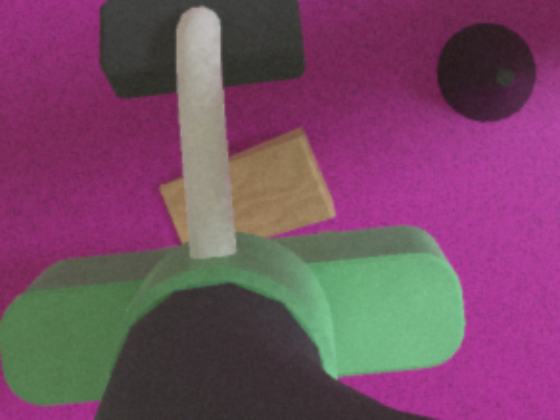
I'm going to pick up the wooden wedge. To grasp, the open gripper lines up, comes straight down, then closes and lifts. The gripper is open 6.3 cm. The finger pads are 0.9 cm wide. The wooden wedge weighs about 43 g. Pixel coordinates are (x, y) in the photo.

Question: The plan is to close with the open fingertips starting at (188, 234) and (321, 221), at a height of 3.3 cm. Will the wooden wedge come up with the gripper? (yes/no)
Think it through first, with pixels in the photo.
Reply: Way in: a finger hits the wooden wedge at (330, 216).
Answer: no
